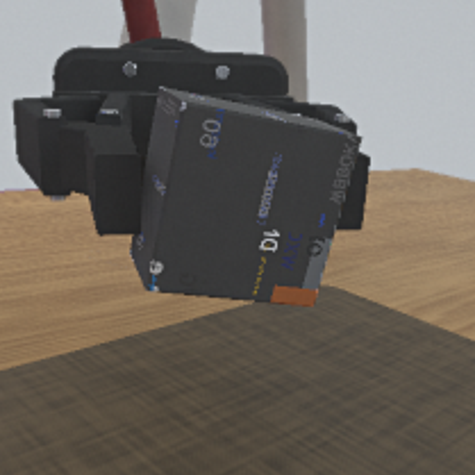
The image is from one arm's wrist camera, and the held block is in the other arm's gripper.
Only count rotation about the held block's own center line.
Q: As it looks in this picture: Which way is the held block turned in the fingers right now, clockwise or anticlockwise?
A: clockwise
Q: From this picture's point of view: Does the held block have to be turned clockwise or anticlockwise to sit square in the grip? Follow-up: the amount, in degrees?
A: anticlockwise, 10 degrees
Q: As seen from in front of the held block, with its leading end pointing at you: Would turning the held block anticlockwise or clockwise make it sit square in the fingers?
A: anticlockwise
